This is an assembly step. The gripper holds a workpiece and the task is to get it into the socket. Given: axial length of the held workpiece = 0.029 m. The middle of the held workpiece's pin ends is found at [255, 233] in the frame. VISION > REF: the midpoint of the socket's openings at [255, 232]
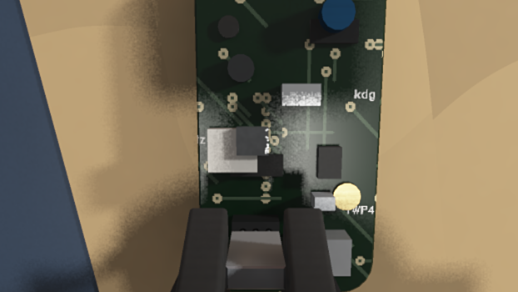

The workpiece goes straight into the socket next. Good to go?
Yes. It's lined up and straight, so push it straight in.
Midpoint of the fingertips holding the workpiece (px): [255, 252]
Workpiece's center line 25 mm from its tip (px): [255, 270]
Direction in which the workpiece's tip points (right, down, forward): [0.00, -0.23, 0.97]

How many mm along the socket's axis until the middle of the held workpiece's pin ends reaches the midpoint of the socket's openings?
Hard to tell when looking along the axis: roughly 0 to 6 mm. A look from the side would help.
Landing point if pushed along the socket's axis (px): [255, 231]
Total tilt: 0 degrees
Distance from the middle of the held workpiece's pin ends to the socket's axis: 0.2 mm
